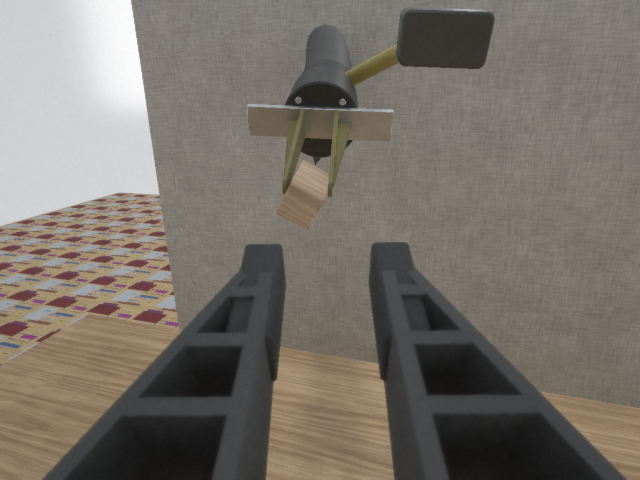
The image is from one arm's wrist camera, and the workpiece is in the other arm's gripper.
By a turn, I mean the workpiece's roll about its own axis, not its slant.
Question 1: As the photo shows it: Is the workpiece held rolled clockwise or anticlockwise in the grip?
clockwise
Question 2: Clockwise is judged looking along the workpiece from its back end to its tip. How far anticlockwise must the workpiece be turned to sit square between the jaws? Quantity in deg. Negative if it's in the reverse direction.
-25
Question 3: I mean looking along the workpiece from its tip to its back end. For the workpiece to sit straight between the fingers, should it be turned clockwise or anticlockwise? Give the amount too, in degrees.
anticlockwise, 25°
